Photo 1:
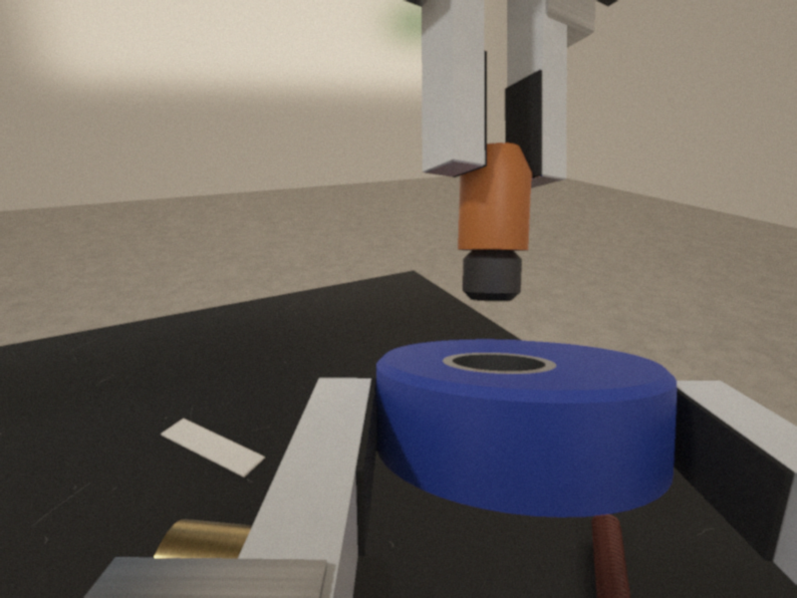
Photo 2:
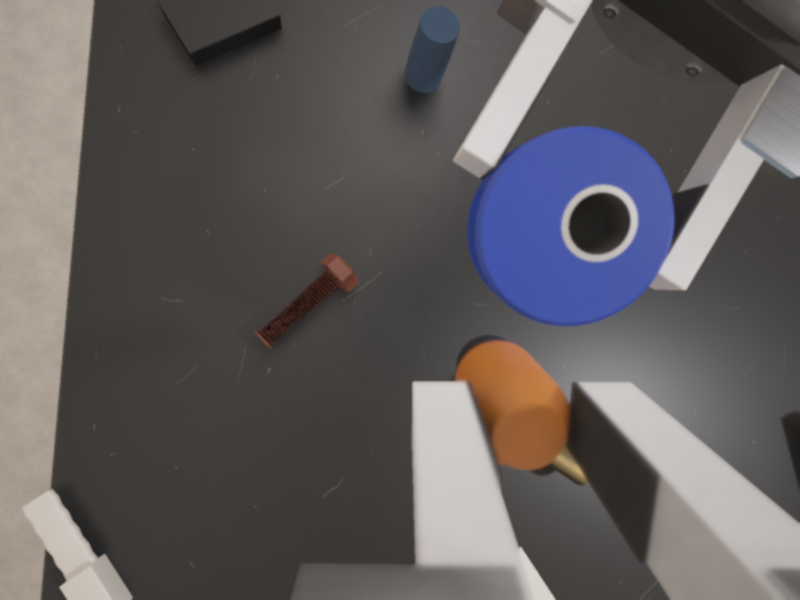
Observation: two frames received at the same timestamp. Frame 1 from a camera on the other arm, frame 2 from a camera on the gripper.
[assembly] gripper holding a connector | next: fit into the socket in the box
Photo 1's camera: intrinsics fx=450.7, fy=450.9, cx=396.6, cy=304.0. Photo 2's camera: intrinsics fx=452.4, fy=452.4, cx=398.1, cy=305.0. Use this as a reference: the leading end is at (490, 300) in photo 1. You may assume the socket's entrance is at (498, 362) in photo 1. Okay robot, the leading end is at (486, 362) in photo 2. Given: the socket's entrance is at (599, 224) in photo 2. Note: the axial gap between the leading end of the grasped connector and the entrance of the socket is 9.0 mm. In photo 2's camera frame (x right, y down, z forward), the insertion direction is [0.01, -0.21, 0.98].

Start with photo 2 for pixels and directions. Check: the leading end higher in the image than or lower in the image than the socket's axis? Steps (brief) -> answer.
Leading end at (486, 362), socket at (599, 224)
Gap along the axis ≈ 9.0 mm
Pushed straight in, it lands at (480, 351)
Its miss has a component of 128.2 px down in the image
Scale that way ≈ 3.59 px/mm
Offset = 128.2 / 3.59 = 35.7 mm
So: Lower
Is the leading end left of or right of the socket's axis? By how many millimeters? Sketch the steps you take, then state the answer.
Leading end at (486, 362), socket at (599, 224)
Gap along the axis ≈ 9.0 mm
Pushed straight in, it lands at (480, 351)
Its miss has a component of 110.4 px left
Scale that way ≈ 3.66 px/mm
Offset = 110.4 / 3.66 = 30.2 mm
So: Left, 30.2 mm
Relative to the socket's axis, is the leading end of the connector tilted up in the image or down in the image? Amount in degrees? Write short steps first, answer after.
Leading end at (486, 362)
30 mm back along its center line: (513, 409)
If it were straight, that would be at (512, 413)
The difference has a component of 4.0 px up in the image
At about 4.67 px/mm, that's 4.0 / 4.67 = 0.9 mm
Its rear end leans asin(0.9 / 30) = 2° that way, so its leading end points down in the image
So: Down, 2°
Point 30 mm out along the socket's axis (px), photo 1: (500, 195)
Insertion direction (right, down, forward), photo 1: [0.00, 1.00, 0.06]
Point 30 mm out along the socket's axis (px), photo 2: (662, 229)
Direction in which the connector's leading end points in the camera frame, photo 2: [0.01, -0.19, 0.98]
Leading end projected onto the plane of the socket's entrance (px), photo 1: (490, 331)
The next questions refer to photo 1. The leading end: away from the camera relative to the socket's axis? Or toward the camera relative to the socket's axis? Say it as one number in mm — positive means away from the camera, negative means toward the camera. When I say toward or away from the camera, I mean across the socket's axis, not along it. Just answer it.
46.7
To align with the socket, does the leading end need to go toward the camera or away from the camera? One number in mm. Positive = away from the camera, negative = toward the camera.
-46.7
